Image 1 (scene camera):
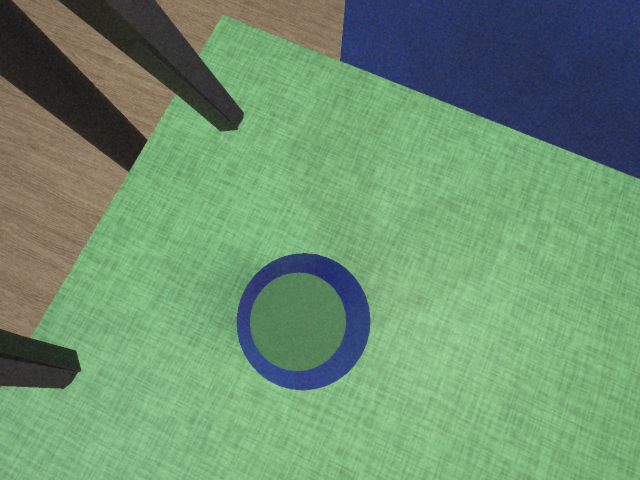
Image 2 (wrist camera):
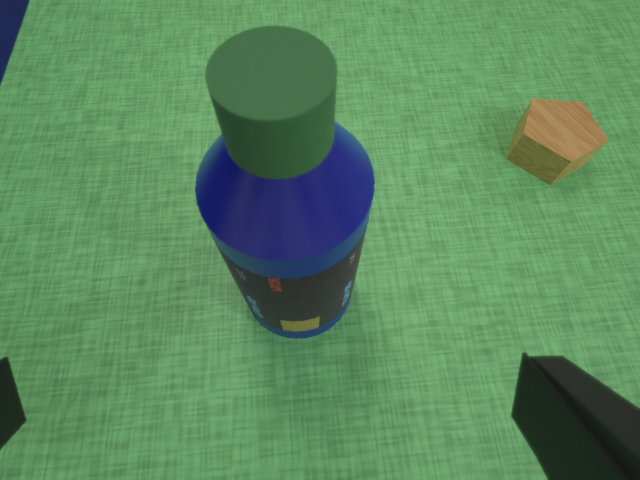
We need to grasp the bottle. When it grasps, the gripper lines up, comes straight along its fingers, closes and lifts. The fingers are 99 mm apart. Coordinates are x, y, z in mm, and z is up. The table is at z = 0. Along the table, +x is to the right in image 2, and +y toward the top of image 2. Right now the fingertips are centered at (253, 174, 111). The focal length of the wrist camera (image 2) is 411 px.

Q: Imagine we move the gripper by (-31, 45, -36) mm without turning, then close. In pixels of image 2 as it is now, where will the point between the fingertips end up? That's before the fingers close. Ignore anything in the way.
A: (193, 253)

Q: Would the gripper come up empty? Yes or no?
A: Yes

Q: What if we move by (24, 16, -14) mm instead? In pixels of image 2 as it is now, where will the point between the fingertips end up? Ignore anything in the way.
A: (376, 326)

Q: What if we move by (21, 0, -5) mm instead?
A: (372, 389)

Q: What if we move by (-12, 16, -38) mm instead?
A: (244, 345)

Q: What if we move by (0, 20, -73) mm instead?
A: (292, 354)

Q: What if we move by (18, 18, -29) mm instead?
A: (347, 330)

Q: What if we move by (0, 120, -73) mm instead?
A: (298, 145)

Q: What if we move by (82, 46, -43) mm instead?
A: (529, 260)

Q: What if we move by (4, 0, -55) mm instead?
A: (299, 407)
